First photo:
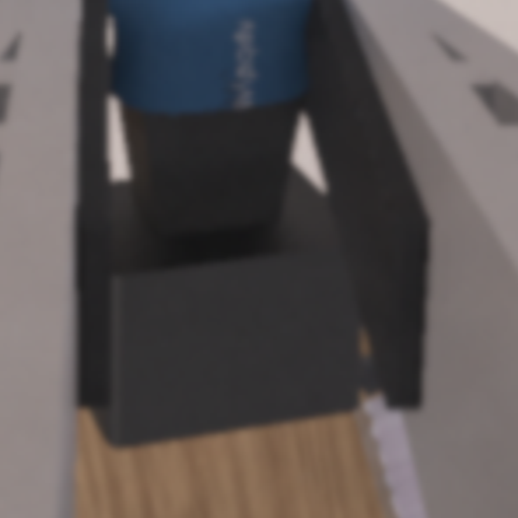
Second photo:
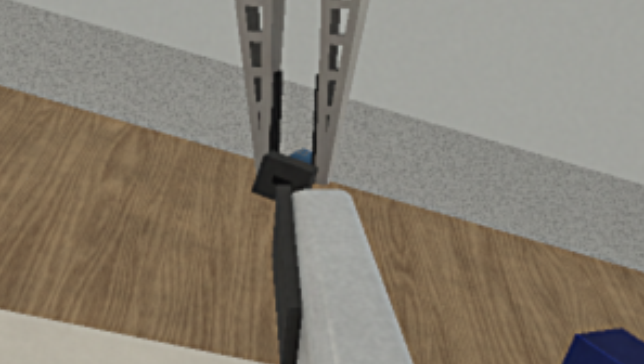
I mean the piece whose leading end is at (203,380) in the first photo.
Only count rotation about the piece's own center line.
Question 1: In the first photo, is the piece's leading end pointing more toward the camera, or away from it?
Away

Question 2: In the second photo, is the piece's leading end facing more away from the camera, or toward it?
Toward

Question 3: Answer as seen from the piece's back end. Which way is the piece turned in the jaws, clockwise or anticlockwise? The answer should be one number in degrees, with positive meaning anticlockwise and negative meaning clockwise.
16
